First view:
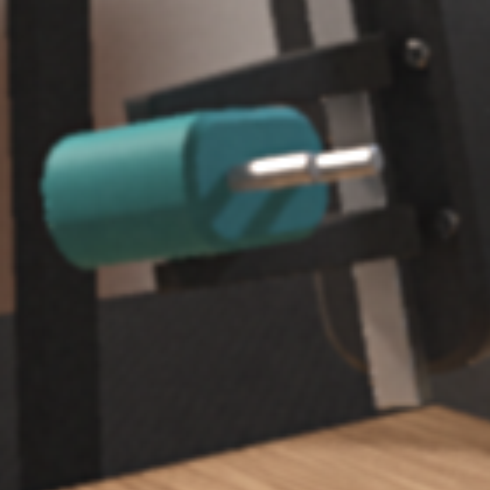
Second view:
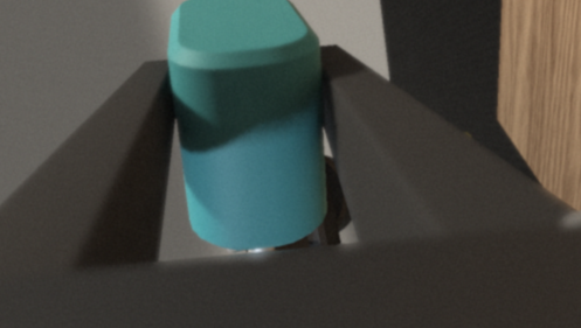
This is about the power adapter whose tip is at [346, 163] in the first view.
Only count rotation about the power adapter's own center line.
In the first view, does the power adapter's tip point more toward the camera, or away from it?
toward

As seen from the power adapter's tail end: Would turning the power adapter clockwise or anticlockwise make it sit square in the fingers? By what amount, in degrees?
3.4 degrees clockwise
